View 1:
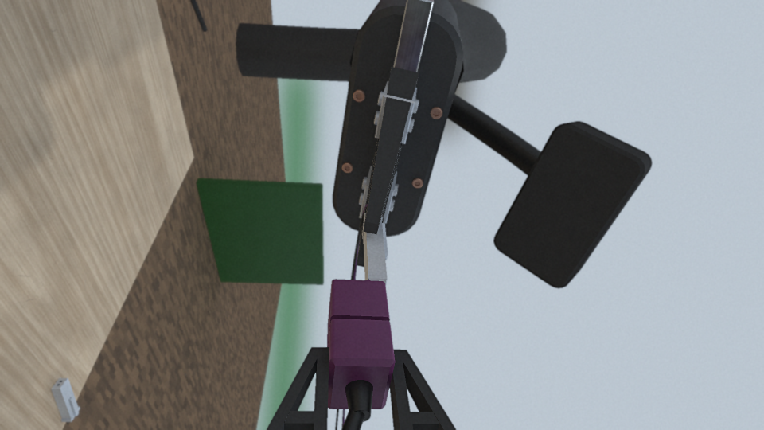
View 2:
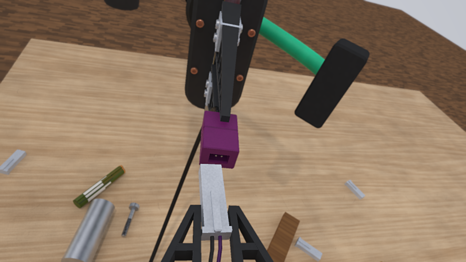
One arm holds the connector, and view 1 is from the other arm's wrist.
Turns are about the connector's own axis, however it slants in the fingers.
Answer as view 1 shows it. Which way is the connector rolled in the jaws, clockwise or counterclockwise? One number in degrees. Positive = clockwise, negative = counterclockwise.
-4.3
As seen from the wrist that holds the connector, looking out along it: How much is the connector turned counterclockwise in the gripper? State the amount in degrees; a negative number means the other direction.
-4.3
